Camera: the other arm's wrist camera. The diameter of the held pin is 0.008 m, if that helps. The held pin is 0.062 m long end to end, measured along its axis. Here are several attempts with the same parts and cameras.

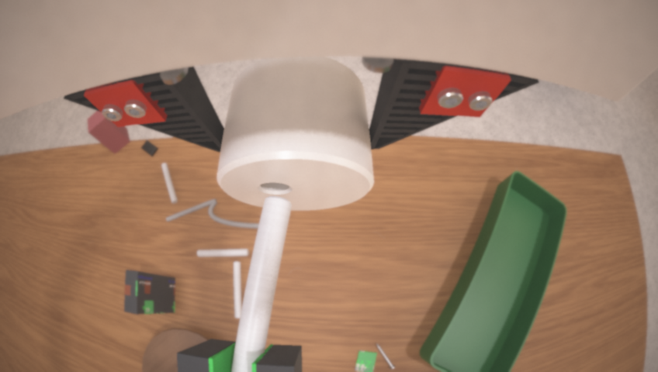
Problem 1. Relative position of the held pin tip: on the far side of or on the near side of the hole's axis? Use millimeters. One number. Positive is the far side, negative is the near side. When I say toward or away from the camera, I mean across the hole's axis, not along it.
0.5
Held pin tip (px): [278, 200]
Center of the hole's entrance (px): [274, 188]
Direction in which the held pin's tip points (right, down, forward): [0.16, -0.91, 0.38]

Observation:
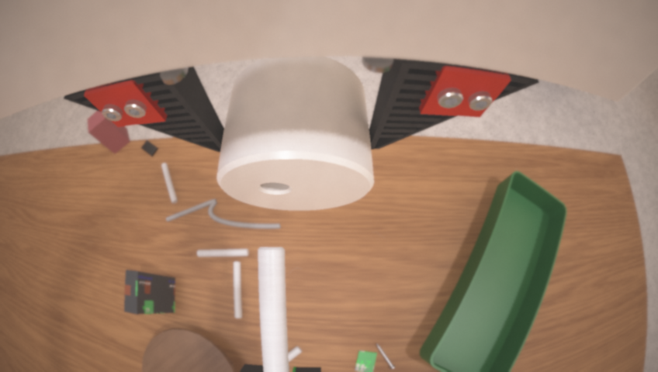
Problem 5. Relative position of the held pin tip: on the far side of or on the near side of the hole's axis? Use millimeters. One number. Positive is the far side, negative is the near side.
6.8
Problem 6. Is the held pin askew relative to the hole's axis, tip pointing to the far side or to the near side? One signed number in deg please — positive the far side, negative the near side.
-8.5
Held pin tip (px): [271, 247]
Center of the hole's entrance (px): [274, 188]
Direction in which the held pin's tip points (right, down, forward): [-0.02, -0.98, 0.21]

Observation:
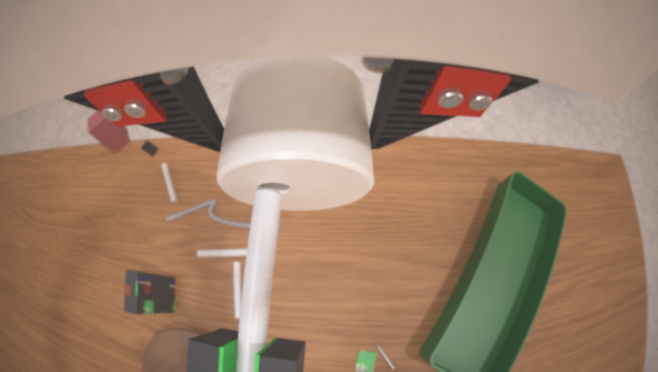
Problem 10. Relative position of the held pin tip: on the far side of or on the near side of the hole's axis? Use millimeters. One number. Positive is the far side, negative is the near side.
1.8
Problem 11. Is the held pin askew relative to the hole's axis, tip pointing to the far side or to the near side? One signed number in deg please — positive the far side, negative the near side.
-1.5
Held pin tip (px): [269, 192]
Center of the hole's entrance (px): [274, 188]
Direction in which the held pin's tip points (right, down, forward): [0.08, -0.93, 0.35]

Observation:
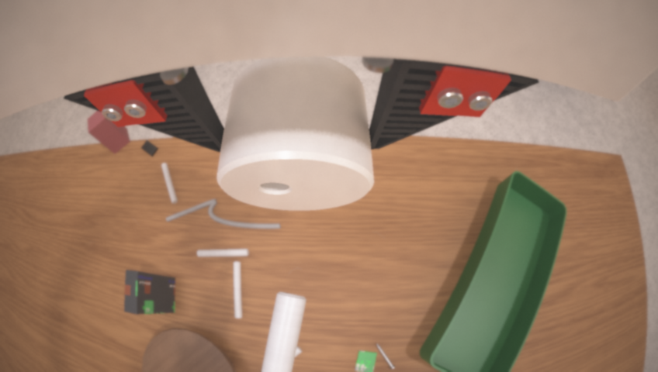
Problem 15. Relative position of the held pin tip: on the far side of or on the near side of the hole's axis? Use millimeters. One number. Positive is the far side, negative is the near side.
0.0
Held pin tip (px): [292, 294]
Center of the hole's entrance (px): [274, 188]
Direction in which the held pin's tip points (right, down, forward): [0.18, -0.91, 0.37]

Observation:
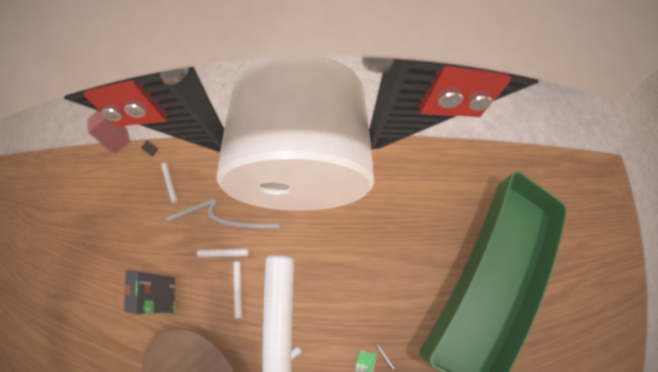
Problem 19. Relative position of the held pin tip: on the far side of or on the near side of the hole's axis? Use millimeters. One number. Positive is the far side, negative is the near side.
2.9
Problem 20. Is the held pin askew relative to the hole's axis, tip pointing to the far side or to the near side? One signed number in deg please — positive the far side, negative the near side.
-1.0
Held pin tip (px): [279, 257]
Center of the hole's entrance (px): [274, 188]
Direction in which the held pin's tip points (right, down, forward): [0.02, -0.94, 0.35]

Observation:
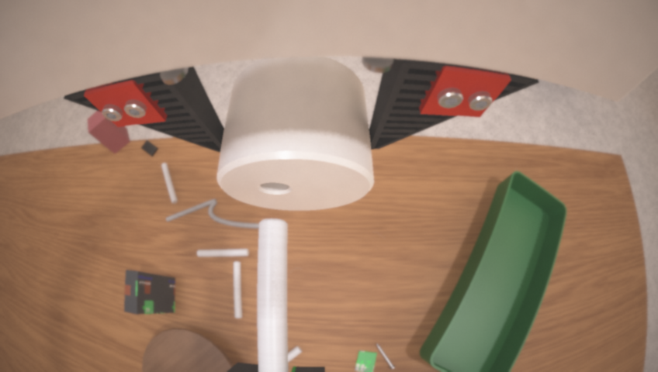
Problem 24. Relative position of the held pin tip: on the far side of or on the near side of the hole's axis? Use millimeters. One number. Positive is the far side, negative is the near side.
0.0
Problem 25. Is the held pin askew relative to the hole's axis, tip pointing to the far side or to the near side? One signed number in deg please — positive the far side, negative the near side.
0.0
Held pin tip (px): [273, 221]
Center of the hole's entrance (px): [274, 188]
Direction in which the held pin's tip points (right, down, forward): [-0.02, -0.93, 0.36]

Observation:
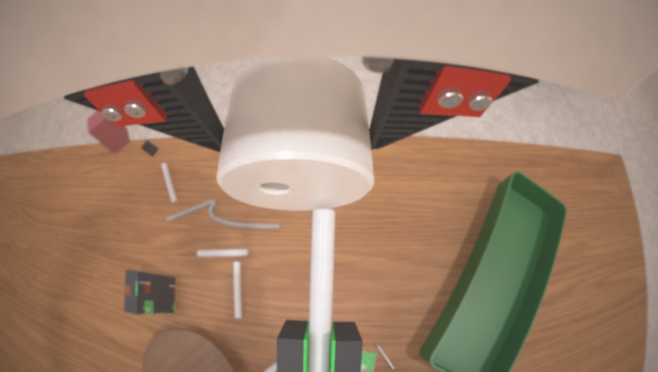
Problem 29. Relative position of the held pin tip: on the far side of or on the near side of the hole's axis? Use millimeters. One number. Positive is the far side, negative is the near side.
19.6
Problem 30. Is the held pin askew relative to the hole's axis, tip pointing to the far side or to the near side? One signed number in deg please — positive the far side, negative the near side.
-8.7
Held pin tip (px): [323, 209]
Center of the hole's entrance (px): [274, 188]
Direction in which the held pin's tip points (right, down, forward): [0.03, -0.98, 0.22]

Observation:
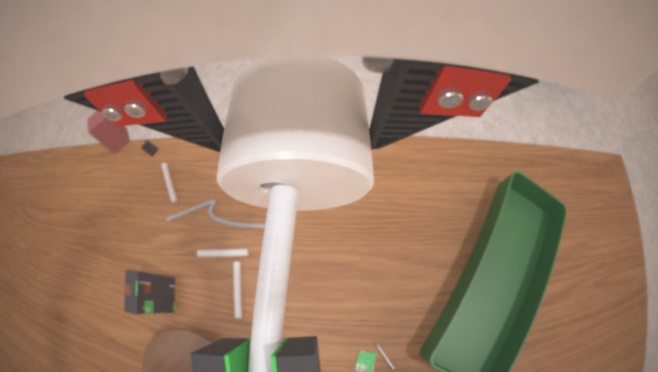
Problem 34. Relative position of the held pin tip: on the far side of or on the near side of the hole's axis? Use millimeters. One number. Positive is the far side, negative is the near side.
-2.1
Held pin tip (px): [285, 188]
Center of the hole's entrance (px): [274, 188]
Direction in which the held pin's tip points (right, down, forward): [0.10, -0.93, 0.36]
